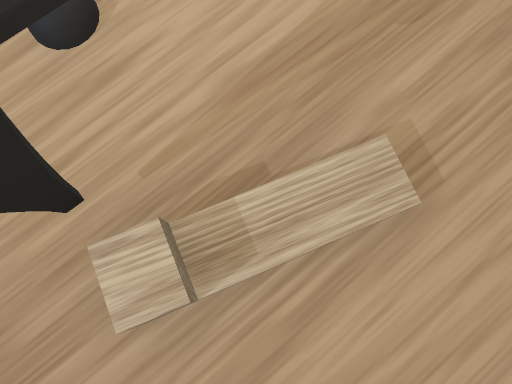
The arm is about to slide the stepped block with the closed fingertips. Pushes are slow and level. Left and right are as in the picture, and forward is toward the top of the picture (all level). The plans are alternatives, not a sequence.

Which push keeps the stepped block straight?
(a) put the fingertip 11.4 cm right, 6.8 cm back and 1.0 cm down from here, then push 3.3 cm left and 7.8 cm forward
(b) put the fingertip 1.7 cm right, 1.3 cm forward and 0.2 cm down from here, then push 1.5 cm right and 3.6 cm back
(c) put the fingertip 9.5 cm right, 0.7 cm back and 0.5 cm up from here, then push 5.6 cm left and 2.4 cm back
(c)
